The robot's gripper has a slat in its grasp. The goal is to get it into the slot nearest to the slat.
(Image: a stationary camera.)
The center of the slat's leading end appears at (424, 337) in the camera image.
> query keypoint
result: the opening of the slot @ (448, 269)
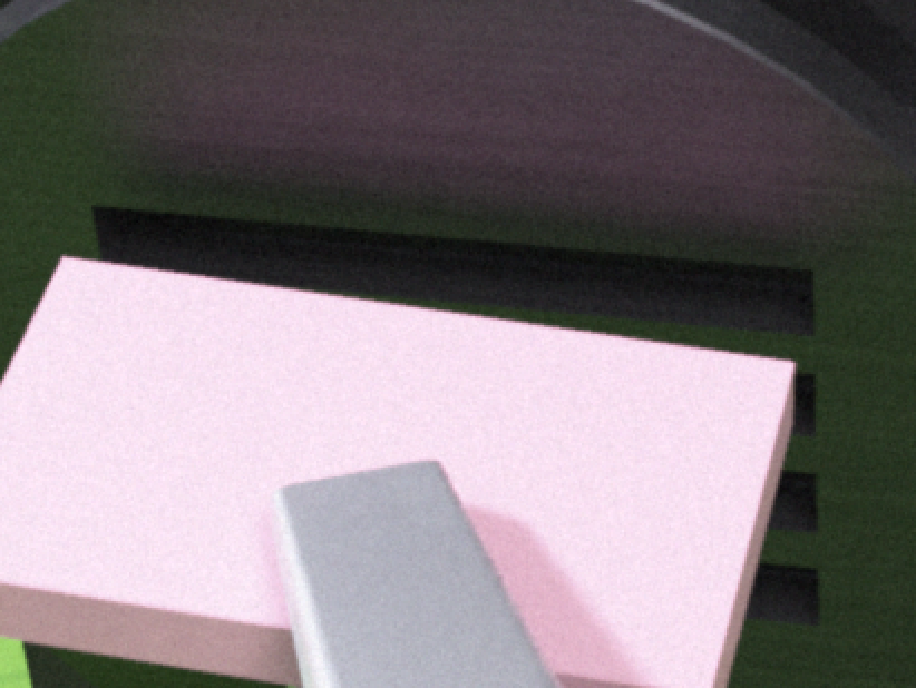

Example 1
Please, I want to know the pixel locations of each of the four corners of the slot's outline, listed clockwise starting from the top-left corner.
(90, 205), (813, 269), (814, 336), (102, 269)
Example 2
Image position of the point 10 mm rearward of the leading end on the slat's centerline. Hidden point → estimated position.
(392, 423)
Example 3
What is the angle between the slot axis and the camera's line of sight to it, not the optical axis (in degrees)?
43°
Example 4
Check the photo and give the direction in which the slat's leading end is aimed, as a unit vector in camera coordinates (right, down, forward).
[0.22, -0.65, 0.72]
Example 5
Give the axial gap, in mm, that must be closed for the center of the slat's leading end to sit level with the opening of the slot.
8.5 mm
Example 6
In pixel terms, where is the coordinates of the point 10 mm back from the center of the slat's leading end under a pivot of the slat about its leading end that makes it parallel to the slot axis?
(395, 420)
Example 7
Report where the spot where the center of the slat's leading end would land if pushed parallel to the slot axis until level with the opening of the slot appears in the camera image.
(447, 269)
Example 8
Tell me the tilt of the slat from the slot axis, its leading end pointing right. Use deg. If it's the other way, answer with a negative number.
+1
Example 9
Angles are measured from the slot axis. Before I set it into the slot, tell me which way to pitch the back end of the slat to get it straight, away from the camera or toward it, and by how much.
Toward the camera by 2°
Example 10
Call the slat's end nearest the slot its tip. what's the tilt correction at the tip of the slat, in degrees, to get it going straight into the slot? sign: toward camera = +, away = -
-2°
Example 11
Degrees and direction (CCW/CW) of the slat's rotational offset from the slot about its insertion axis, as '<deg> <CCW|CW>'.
3 CW
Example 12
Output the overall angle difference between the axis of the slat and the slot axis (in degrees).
2°
